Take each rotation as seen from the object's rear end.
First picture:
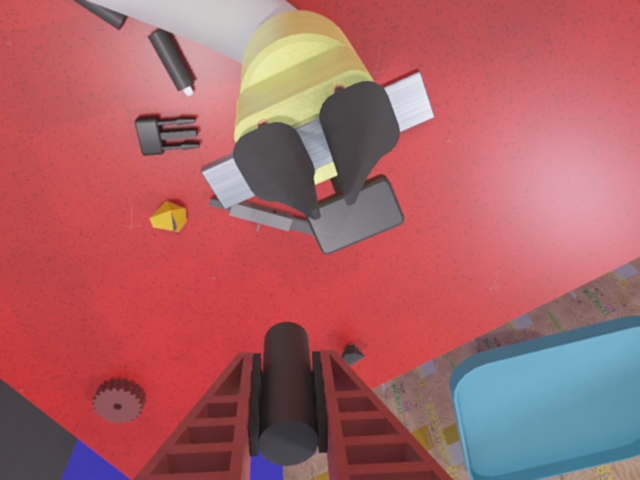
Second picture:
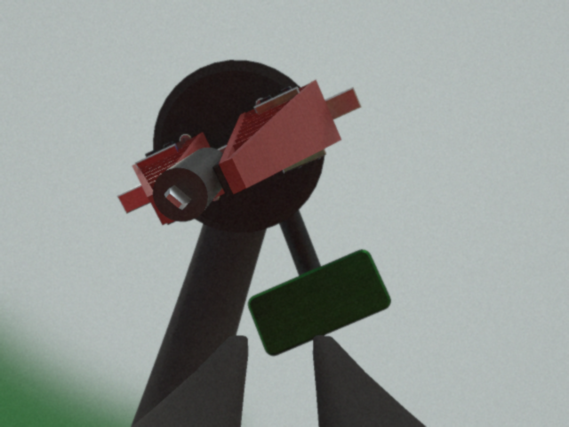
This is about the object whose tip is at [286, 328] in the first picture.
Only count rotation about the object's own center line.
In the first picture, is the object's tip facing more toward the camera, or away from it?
away
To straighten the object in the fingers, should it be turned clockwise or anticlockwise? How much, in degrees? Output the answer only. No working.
24 degrees anticlockwise
